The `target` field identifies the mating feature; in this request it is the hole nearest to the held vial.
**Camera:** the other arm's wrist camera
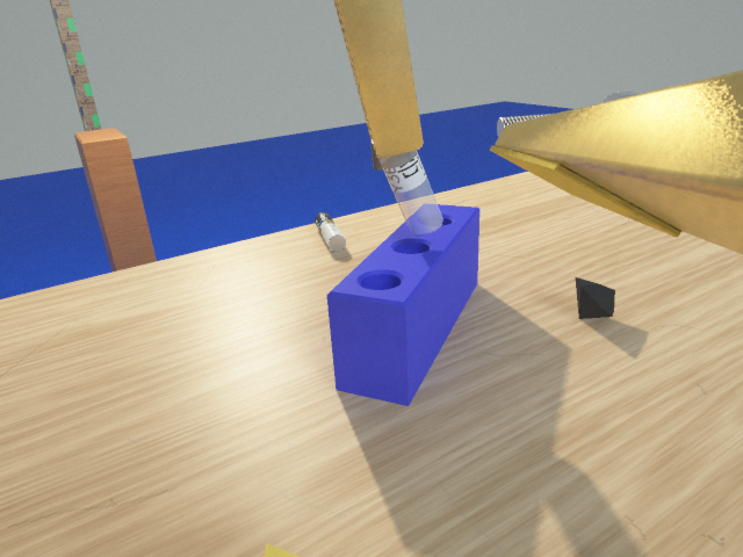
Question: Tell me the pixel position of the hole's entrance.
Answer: (411, 245)
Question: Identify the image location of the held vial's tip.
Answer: (427, 226)
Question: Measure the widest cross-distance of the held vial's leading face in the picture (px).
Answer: 32 px
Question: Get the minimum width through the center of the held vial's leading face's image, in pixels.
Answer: 14 px
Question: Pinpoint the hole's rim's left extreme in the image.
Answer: (393, 246)
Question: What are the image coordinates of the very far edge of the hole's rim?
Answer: (411, 239)
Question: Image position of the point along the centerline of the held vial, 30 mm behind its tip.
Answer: (398, 156)
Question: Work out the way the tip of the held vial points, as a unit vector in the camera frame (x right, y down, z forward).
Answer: [0.39, 0.78, 0.49]
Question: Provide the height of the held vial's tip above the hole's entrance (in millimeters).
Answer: 7.2 mm
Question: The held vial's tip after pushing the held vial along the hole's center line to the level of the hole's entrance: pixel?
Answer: (427, 244)
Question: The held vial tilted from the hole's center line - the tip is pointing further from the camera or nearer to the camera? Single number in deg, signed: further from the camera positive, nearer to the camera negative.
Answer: 8
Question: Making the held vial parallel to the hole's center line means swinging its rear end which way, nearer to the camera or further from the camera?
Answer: Further
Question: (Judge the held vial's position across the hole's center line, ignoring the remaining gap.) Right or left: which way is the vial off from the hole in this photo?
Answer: It's off to the right.
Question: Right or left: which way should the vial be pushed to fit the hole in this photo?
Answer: It should be pushed to the left.
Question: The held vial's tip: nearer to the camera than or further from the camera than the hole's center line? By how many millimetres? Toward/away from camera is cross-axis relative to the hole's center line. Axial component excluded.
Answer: Further, 0.9 mm
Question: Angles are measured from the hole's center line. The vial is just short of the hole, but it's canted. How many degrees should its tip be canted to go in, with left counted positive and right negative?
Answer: +19°
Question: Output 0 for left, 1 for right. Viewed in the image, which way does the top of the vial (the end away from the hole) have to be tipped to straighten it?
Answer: 1
